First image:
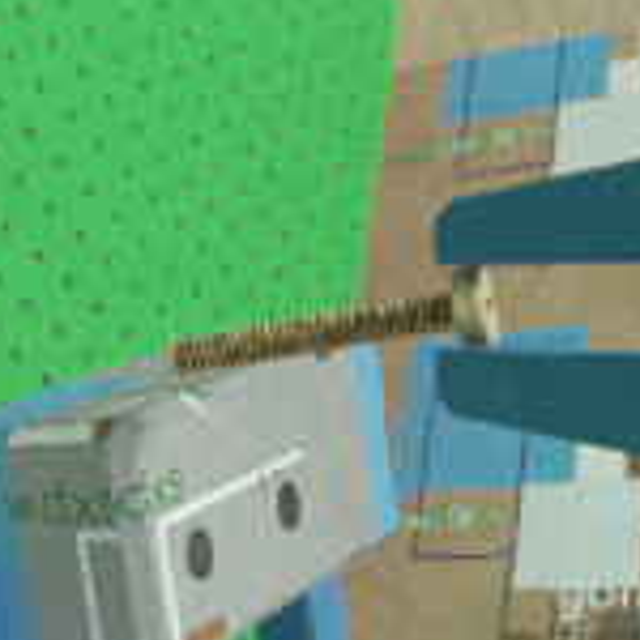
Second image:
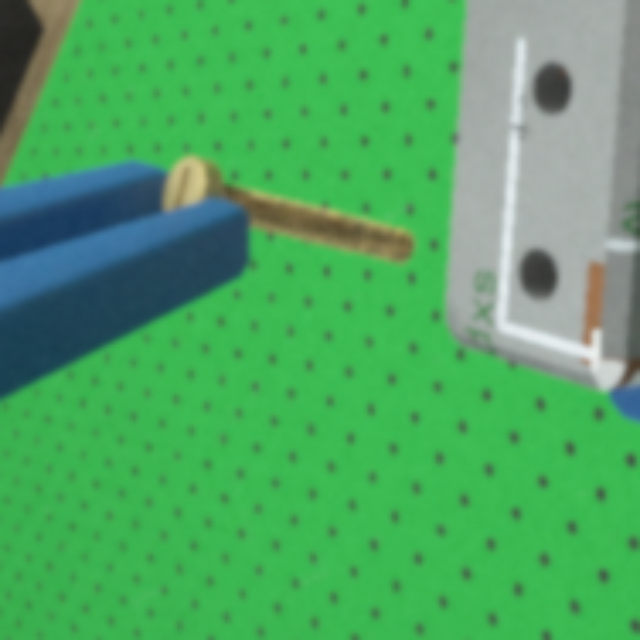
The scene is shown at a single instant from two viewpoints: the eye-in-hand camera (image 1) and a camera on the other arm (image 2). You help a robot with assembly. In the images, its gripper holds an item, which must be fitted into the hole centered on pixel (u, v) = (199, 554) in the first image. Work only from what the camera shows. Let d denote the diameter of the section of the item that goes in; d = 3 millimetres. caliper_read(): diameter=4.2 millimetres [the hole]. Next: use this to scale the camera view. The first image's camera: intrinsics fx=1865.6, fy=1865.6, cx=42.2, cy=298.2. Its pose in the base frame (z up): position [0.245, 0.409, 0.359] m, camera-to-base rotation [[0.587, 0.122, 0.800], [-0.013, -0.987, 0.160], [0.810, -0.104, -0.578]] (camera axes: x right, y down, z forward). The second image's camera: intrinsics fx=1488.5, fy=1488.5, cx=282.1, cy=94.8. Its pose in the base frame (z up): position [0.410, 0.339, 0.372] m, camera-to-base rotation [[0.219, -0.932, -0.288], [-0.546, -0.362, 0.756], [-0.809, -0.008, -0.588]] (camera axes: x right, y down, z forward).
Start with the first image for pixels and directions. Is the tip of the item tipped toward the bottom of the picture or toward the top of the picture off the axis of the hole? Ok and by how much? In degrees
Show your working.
Tip at (174, 358)
20 mm back along its center line: (441, 312)
If it were straight, that would be at (425, 337)
The difference has a component of 27.9 px toward the top of the picture
At about 14.43 px/mm, that's 27.9 / 14.43 = 1.9 mm
Its tail end leans asin(1.9 / 20) = 5° that way, so its tip points toward the bottom of the picture
=> 5° down

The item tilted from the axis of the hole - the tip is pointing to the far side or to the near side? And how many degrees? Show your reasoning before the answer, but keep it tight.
If it were straight, the item would be seen about 59° from end-on
It's seen about 72° from end-on
Its tail end leans 72 - 59 = 13° to the far side, so its tip points to the near side
=> 13° to the near side

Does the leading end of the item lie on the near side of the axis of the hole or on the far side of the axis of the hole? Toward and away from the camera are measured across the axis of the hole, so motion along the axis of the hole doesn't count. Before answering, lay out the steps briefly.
The first image: tip at (174, 358), hole at (199, 554)
The second image: tip at (404, 247), hole at (538, 275)
Let g be the gap along the axis, d the offset away from the first image's camera, and s the offset downward in the first image
s ≈ -14.7 mm
In the first image it looks -1.5 mm out along the axis: 0.86 g + 0.51 d + 0.03 s = -1.5
In the second image it looks -3.4 mm across the axis (down is positive): -0.9 d + 0.44 s = -3.4
Solving: g = 0.8 mm, d = -3.4 mm
=> Near side
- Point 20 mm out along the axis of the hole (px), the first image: (449, 551)
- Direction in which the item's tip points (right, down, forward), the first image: [-0.91, 0.17, 0.37]
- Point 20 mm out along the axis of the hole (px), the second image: (341, 293)
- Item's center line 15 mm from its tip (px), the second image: (266, 212)
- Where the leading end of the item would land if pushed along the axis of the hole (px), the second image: (411, 246)
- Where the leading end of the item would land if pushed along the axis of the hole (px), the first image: (165, 359)

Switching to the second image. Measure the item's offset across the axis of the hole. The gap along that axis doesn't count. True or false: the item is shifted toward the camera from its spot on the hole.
False

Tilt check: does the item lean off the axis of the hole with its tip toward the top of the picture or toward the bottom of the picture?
Down
